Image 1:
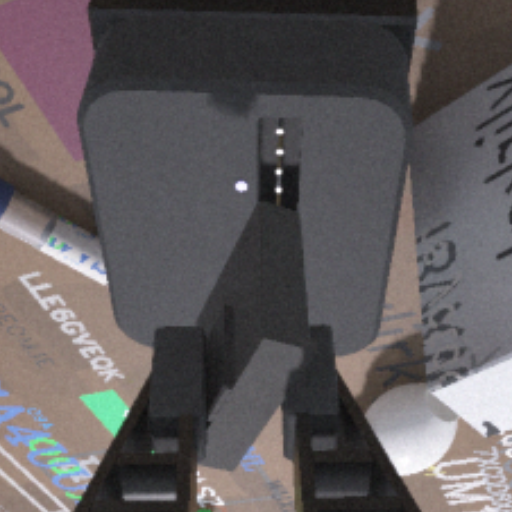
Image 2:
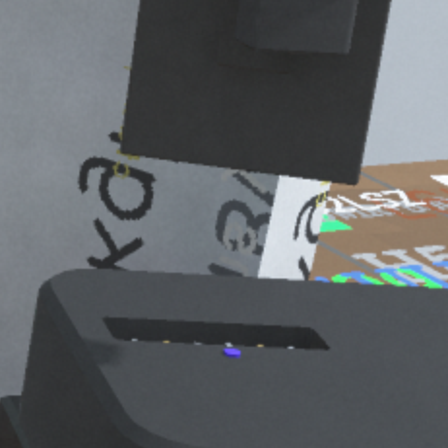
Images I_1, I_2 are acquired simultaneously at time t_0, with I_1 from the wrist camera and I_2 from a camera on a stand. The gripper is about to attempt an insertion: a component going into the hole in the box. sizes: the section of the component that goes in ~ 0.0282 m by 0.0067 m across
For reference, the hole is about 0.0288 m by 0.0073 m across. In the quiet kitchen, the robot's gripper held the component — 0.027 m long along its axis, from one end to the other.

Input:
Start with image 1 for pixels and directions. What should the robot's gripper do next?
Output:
Tilt the component's back end 5 deg left, pivoting on its leading end. Turn it 22 deg counterclockwise, as seen from its back end. Move the component 4.4 mm right and 3.1 mm farther from the camera. Then guide it straight in.

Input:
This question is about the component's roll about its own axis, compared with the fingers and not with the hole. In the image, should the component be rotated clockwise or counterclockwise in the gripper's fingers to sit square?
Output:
counterclockwise
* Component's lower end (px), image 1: [244, 270]
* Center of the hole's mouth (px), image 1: [278, 186]
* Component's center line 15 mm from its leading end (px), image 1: [245, 344]
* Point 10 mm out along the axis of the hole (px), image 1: [275, 225]
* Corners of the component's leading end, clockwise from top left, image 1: [258, 198], [301, 211], [232, 331], [194, 322]
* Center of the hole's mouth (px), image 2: [215, 333]
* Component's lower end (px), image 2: [238, 164]
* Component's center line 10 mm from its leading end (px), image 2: [251, 81]
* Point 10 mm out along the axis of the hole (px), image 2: [231, 260]
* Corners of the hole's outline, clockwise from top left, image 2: [100, 316], [312, 327], [332, 350], [114, 339]
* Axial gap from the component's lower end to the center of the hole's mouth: 23.8 mm
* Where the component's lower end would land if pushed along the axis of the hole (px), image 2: [201, 346]
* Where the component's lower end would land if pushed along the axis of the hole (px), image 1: [254, 170]

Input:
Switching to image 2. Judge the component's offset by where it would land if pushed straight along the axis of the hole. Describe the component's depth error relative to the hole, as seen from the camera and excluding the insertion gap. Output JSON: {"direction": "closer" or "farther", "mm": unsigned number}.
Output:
{"direction": "closer", "mm": 5.2}

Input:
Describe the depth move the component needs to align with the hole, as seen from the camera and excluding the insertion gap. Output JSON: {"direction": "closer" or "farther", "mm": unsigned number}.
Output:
{"direction": "farther", "mm": 5.2}

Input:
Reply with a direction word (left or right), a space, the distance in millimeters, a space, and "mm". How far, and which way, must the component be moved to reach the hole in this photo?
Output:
right 1.5 mm
